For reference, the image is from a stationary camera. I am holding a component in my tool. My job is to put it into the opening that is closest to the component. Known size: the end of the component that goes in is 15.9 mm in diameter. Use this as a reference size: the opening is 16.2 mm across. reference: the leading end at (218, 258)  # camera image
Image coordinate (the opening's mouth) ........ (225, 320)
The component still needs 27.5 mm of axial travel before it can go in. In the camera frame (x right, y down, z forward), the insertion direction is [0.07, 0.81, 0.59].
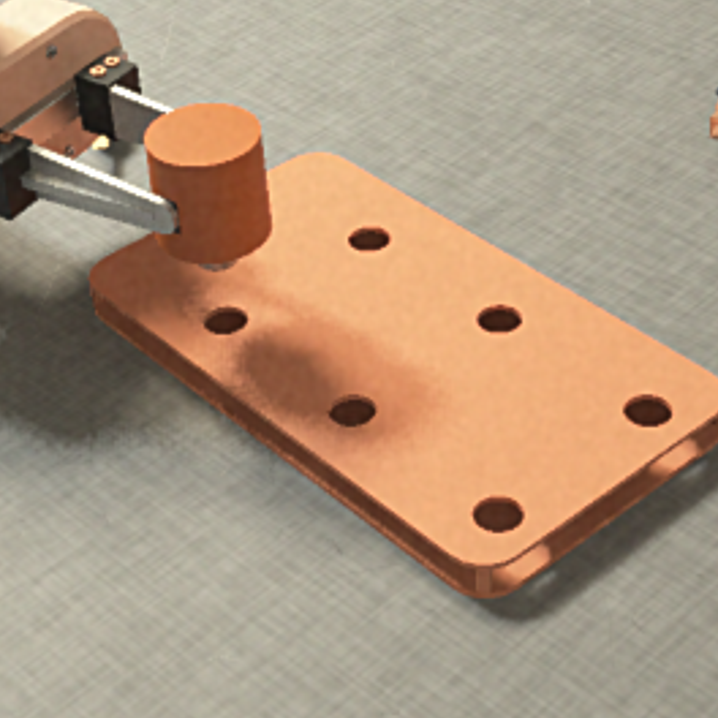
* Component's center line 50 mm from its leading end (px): (203, 137)
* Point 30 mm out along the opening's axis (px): (217, 252)
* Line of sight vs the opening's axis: 52°
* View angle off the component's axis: 54°
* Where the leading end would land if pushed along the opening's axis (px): (226, 320)
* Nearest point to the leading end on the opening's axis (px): (218, 258)
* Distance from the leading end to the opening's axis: 0 mm
